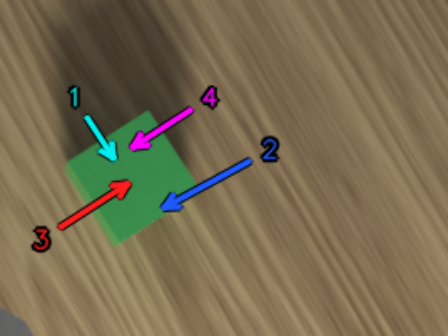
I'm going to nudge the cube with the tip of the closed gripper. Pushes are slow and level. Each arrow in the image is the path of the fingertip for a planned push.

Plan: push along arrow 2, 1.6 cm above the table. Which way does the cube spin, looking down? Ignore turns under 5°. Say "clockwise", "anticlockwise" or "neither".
clockwise
